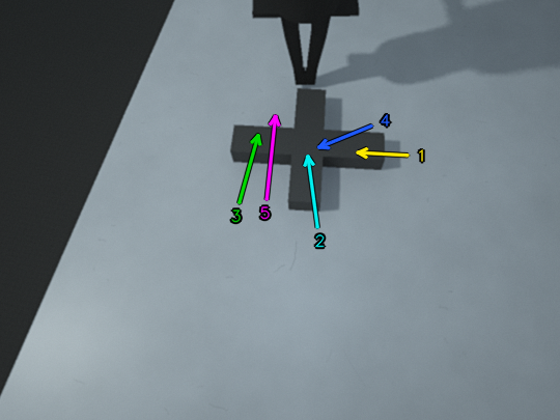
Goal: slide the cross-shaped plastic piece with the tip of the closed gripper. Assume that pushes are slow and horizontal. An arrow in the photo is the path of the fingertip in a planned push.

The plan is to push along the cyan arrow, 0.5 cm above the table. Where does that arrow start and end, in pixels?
From (317, 227) to (307, 156)

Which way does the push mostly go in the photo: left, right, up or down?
up

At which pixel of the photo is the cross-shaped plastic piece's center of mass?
(308, 147)

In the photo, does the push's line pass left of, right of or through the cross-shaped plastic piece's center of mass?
Through it

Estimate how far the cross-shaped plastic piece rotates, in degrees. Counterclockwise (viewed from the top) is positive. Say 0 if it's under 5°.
0
